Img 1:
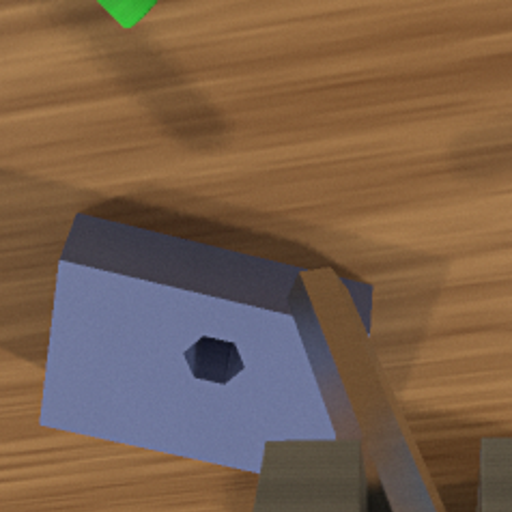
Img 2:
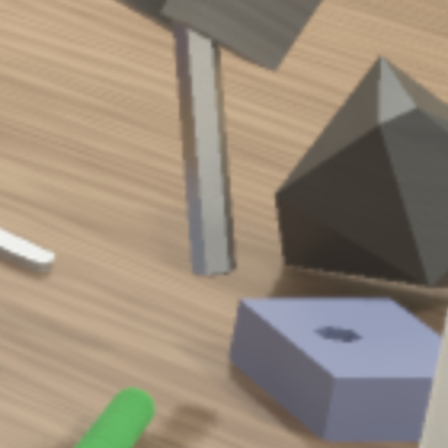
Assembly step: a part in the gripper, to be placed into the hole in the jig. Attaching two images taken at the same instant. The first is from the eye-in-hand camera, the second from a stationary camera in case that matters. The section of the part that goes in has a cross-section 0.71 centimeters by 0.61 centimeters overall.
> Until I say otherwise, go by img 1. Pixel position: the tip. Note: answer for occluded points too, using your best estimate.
[316, 291]
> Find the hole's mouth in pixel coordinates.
[214, 360]
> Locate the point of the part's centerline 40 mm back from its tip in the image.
[400, 500]
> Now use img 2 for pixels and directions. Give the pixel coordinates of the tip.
[214, 273]
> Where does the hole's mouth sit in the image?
[338, 334]
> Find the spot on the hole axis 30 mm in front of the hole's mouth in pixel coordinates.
[373, 154]
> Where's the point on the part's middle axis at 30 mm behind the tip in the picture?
[200, 88]
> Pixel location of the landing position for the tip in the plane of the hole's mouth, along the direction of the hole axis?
[207, 314]
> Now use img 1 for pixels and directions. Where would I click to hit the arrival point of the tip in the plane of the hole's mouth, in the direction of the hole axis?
[320, 257]
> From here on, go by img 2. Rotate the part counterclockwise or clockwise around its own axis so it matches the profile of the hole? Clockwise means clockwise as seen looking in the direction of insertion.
Clockwise
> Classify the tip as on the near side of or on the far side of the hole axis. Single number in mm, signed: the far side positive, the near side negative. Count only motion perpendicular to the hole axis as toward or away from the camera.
0
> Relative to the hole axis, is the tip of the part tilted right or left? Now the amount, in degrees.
Right, 14°
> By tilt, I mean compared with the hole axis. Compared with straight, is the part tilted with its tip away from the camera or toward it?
It's tilted with its tip toward the camera.
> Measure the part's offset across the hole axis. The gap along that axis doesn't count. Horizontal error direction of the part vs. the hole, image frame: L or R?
L
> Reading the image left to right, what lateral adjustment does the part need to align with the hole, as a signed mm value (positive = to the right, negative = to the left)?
+21 mm
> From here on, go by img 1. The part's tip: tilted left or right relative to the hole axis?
Left
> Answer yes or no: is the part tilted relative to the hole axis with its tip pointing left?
Yes
